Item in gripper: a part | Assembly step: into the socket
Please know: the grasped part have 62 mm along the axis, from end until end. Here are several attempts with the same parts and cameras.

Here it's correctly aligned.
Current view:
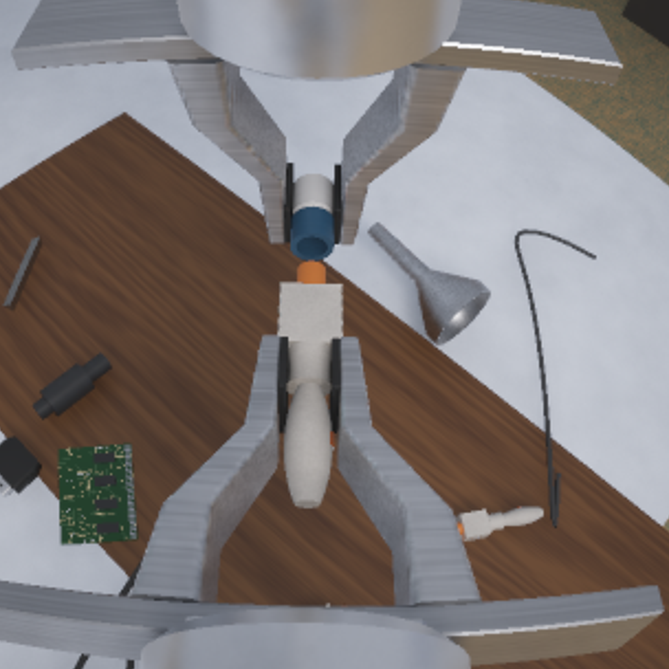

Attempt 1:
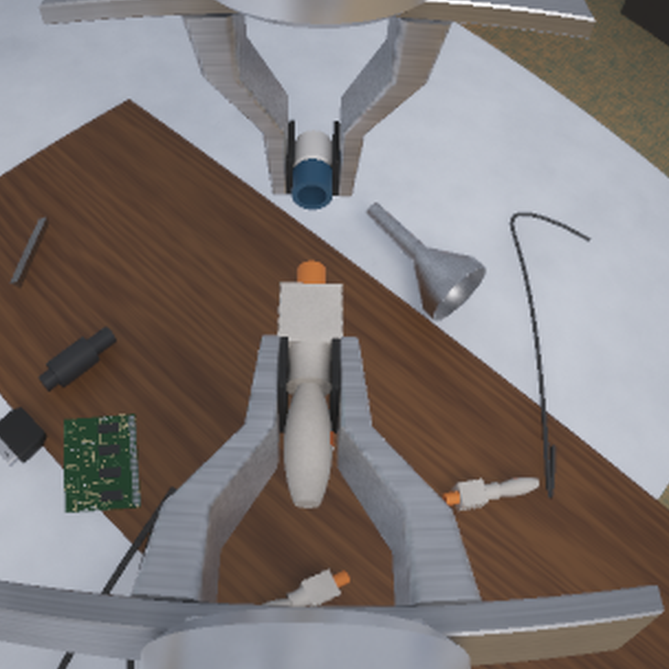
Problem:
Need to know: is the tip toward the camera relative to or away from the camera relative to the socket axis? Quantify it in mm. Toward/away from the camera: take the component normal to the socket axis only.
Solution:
0.0 mm
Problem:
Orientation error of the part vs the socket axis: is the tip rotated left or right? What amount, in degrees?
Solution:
0 degrees
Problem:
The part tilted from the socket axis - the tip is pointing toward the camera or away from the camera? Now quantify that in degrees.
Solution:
0 degrees
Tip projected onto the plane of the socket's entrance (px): (313, 195)
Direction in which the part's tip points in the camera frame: [0.00, -0.83, 0.55]

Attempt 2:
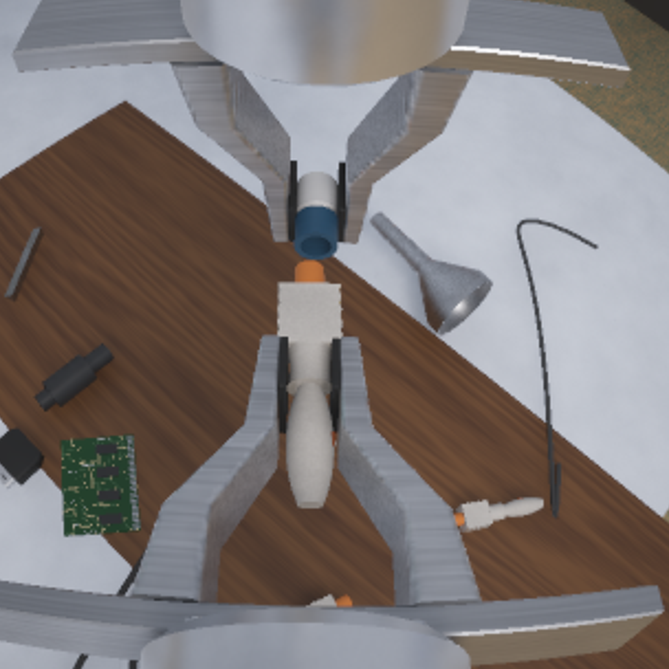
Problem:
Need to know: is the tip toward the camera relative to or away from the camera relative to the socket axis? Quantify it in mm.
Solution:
Toward, 0.1 mm
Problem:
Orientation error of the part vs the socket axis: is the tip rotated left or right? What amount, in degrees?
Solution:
Left, 1 degree
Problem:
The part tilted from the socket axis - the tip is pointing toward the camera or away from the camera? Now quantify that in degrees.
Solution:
Away, 1 degree
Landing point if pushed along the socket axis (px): (309, 246)
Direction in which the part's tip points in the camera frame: [-0.02, -0.84, 0.54]

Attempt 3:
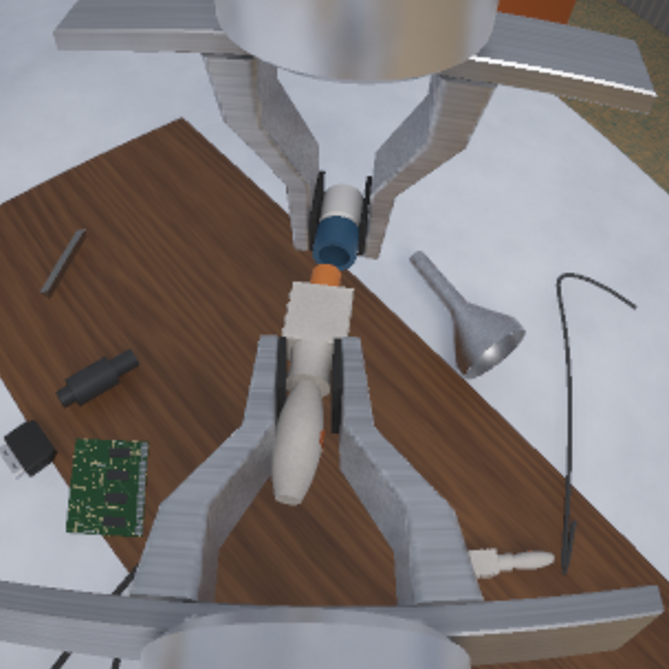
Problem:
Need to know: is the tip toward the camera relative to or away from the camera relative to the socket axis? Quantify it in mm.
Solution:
Away, 0.4 mm
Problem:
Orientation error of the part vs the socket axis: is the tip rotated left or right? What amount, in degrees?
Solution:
0 degrees
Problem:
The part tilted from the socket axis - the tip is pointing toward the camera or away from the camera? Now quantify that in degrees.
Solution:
0 degrees
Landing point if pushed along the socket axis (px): (329, 256)
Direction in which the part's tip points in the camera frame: [0.13, -0.80, 0.58]

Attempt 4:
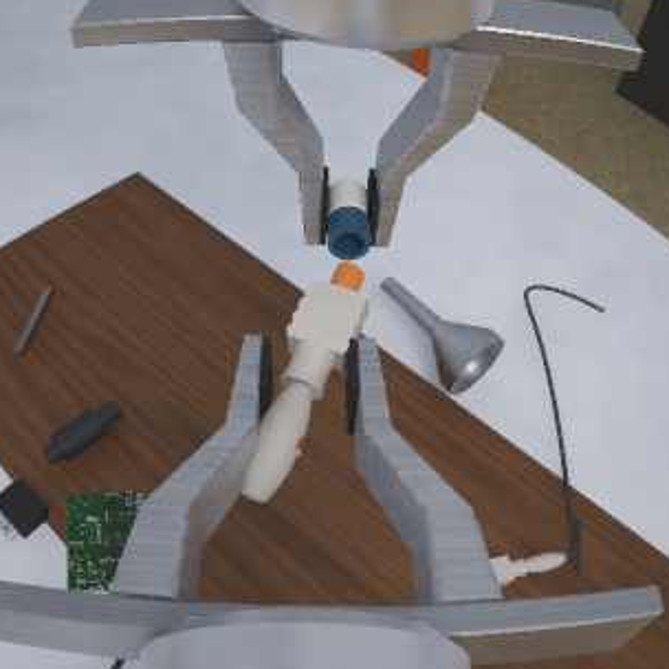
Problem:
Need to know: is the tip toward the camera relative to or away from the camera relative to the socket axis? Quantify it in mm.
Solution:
Toward, 1.6 mm
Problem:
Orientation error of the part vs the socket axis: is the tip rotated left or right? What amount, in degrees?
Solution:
Right, 22 degrees
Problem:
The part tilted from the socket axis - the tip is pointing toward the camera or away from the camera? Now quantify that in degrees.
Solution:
Toward, 12 degrees
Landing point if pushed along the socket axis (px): (349, 240)
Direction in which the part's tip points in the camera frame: [0.35, -0.82, 0.45]

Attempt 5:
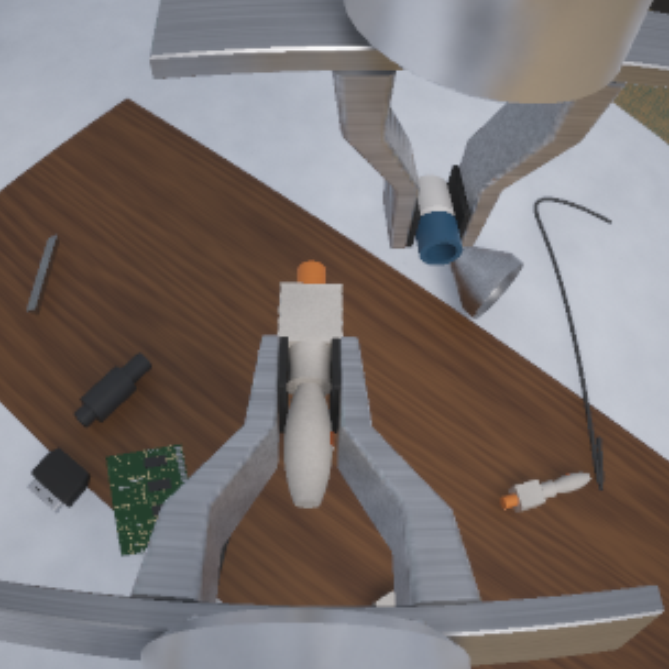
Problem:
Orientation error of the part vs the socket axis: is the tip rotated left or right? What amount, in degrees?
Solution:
Right, 4 degrees
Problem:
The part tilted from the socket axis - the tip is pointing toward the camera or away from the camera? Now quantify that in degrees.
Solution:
Away, 4 degrees
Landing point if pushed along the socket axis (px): (311, 265)
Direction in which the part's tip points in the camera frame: [0.00, -0.83, 0.55]

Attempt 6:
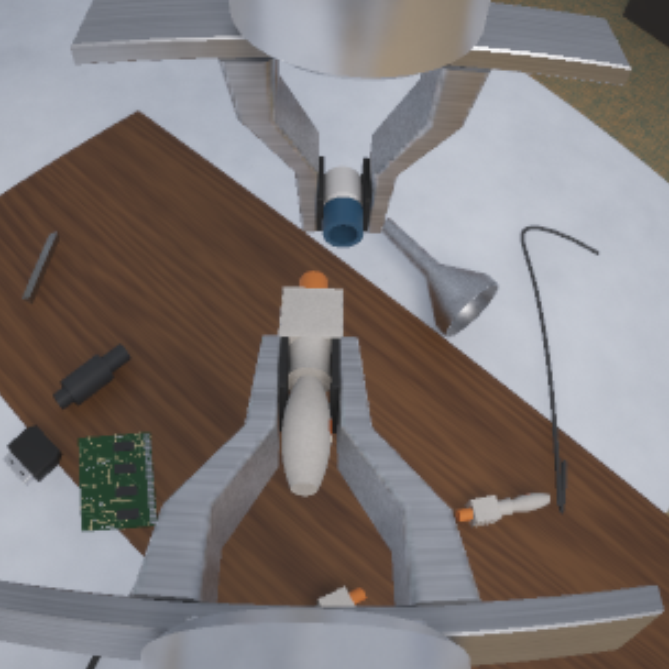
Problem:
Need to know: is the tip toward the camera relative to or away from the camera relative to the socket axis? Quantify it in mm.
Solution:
Toward, 2.3 mm
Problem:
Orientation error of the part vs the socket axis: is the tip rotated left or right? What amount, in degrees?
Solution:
Right, 1 degree
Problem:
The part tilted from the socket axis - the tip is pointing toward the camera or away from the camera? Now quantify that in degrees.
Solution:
Away, 11 degrees
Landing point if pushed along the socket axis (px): (314, 229)
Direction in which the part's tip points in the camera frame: [0.01, -0.72, 0.70]

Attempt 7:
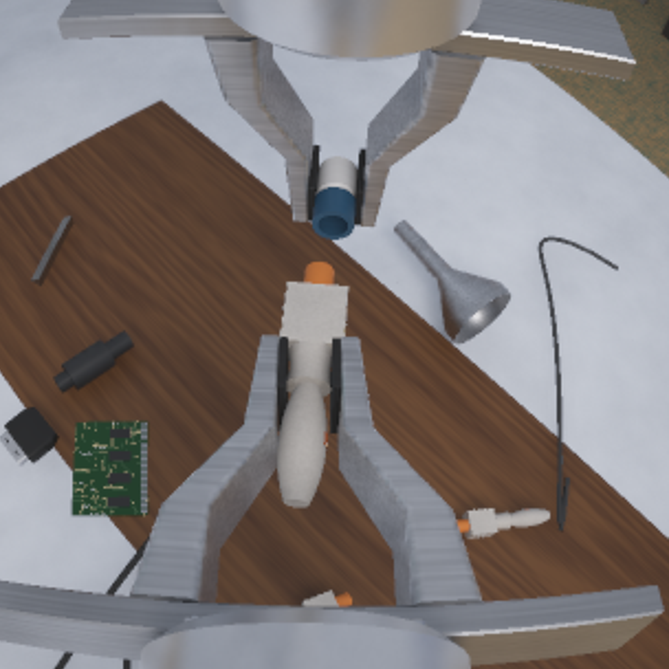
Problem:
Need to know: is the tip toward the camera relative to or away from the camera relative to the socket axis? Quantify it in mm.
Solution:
Toward, 1.2 mm
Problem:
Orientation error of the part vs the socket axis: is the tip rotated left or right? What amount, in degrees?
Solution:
0 degrees
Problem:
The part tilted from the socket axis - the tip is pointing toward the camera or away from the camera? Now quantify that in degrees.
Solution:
0 degrees
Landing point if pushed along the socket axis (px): (324, 221)
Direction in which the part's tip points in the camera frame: [0.07, -0.83, 0.55]
